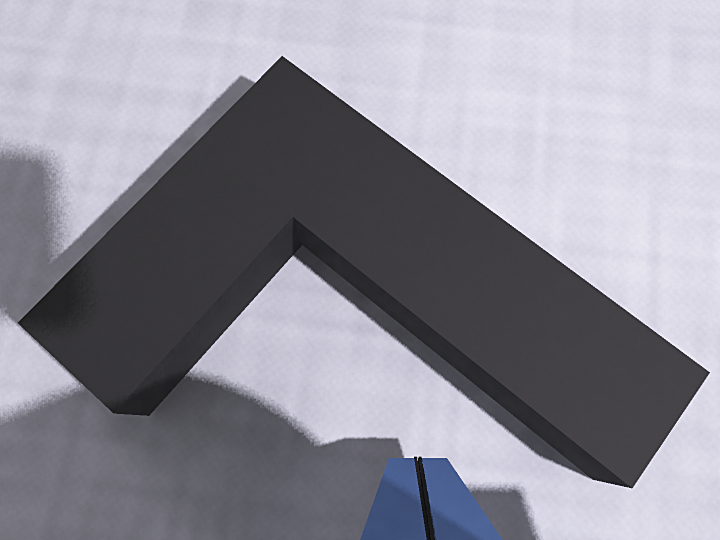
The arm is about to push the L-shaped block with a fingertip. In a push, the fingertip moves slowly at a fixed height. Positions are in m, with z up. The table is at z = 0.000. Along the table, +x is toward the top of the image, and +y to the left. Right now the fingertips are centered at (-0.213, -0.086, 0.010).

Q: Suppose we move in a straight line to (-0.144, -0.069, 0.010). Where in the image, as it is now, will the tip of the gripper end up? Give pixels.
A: (330, 150)

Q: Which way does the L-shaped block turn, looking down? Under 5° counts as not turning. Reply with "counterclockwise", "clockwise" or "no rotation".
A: counterclockwise

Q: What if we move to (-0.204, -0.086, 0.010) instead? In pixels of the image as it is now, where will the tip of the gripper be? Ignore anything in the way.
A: (415, 434)

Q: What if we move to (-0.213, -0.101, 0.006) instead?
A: (489, 480)

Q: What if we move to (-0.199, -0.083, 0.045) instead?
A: (413, 394)
